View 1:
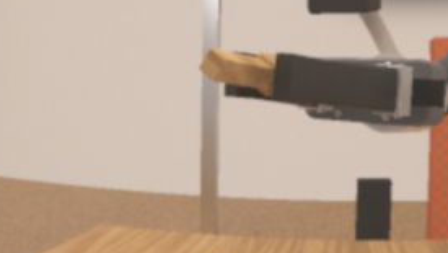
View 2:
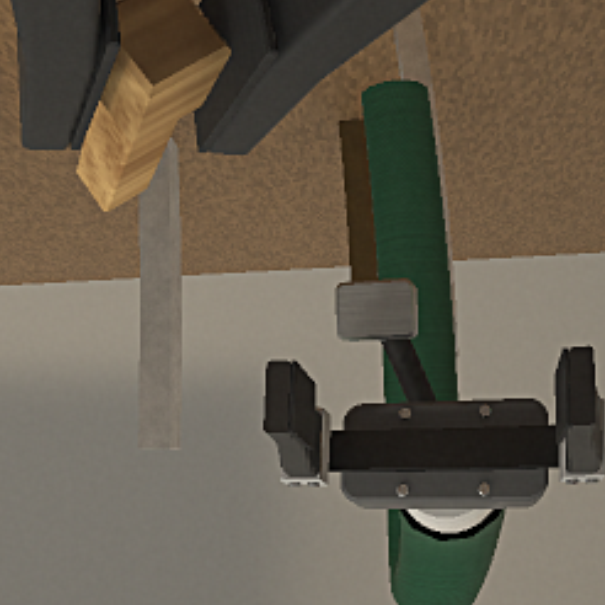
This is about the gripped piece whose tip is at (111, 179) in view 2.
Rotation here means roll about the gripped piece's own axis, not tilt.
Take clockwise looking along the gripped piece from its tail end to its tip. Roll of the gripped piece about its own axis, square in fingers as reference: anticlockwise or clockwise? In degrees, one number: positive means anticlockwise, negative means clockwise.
30
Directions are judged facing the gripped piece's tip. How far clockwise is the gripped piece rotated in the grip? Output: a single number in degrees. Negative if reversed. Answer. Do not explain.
30
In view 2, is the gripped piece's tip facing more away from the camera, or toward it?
Away
